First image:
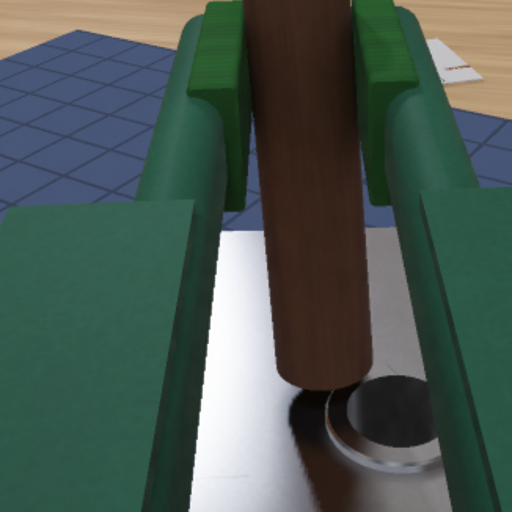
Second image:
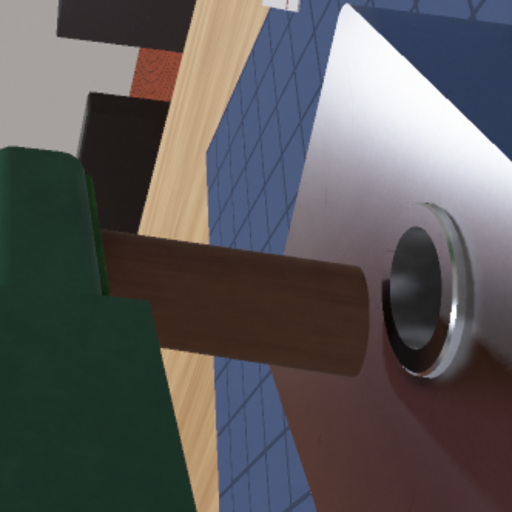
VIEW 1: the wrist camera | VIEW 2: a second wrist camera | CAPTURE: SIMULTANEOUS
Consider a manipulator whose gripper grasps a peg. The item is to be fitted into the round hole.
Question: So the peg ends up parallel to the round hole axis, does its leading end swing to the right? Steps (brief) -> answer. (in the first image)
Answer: Leading end at [324, 361]
50 mm back along its center line: [302, 77]
If it were straight, that would be at [314, 87]
The difference has a component of 13.0 px to the left
At about 6.55 px/mm, that's 13.0 / 6.55 = 2.0 mm
Its rear end leans asin(2.0 / 50) = 2° that way, so its leading end points to the right
=> no
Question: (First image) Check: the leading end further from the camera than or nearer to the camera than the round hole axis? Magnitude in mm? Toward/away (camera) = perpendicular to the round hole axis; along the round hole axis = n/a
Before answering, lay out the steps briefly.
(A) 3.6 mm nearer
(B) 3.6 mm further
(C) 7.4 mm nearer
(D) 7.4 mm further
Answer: The first image: leading end at [324, 361], round hole at [398, 409]
The second image: leading end at [354, 320], round hole at [414, 286]
Let g be the gap along the axis, d the offset away from the first image's camera, and s the offset to the right in the first image
s ≈ -12.0 mm
In the first image it looks 7.2 mm out along the axis: 0.76 g + 0.65 d + 0.03 s = 7.2
In the second image it looks 6.1 mm across the axis (down is positive): -0.54 d - 0.84 s = 6.1
Solving: g = 3.6 mm, d = 7.4 mm
=> D
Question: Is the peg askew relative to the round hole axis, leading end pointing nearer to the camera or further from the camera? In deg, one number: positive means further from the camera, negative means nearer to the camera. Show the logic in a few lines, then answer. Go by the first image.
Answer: If it were straight, the peg would be seen about 52° from end-on
It's seen about 57° from end-on
Its rear end leans 57 - 52 = 5° further from the camera, so its leading end points nearer to the camera
=> -5
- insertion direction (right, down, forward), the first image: [0.04, 0.93, 0.35]
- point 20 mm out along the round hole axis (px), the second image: [274, 269]
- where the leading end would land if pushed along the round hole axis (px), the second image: [376, 323]
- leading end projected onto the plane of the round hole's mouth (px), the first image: [325, 378]
